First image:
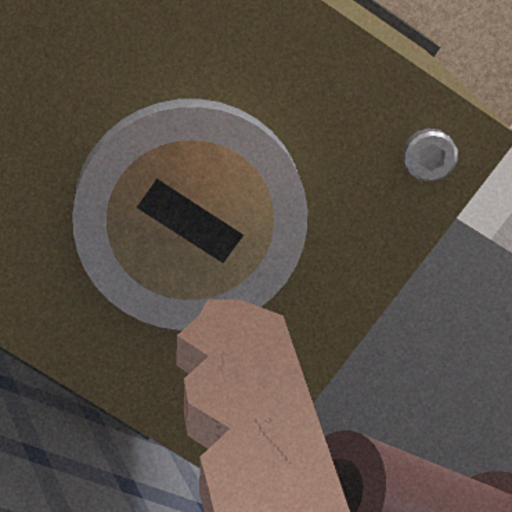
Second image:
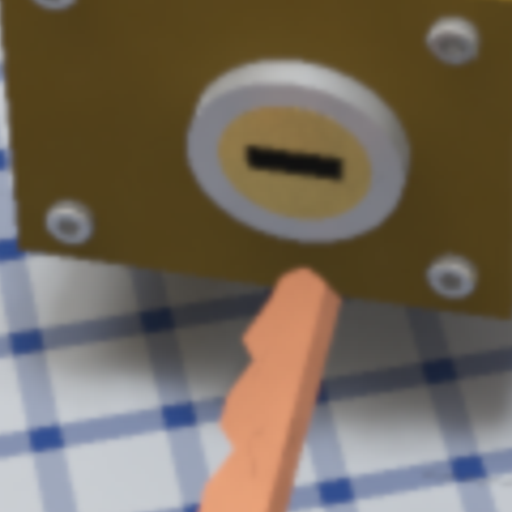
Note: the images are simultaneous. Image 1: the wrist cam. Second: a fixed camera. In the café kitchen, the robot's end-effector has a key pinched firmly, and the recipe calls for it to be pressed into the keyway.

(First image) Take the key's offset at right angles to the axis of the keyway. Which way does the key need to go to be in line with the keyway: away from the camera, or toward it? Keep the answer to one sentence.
It needs to go toward the camera.
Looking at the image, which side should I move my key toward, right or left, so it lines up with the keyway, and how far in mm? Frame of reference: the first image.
Left, 1 mm
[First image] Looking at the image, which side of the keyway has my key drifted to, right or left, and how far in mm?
Right, 1 mm
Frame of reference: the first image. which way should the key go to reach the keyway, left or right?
left
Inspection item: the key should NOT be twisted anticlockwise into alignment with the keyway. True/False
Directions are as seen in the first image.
True
